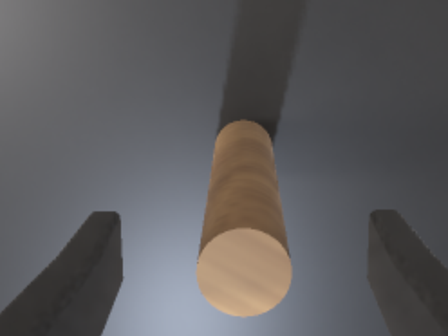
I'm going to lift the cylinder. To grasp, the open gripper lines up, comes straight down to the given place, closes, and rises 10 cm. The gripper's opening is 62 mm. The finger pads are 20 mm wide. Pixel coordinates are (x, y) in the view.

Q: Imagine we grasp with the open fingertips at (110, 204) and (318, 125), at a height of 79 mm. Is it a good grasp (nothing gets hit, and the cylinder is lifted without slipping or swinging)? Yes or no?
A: No
